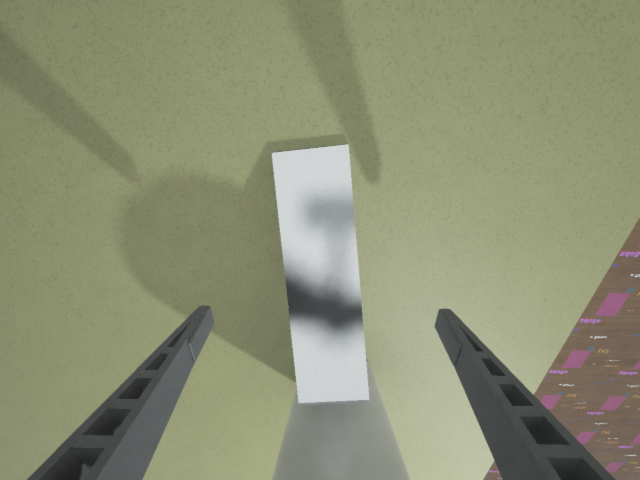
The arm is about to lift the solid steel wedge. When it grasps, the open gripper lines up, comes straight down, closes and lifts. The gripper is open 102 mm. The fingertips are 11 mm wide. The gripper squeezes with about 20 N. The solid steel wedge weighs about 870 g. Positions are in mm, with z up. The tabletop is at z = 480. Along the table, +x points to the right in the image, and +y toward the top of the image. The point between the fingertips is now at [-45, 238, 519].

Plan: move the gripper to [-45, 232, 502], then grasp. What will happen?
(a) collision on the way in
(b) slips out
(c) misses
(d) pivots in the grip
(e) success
e

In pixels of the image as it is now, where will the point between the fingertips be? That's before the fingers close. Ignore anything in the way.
[324, 301]

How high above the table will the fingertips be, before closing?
22 mm

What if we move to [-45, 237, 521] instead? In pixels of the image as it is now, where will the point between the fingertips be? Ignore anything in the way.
[323, 321]

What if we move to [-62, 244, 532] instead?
[282, 328]

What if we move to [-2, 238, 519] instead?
[419, 317]
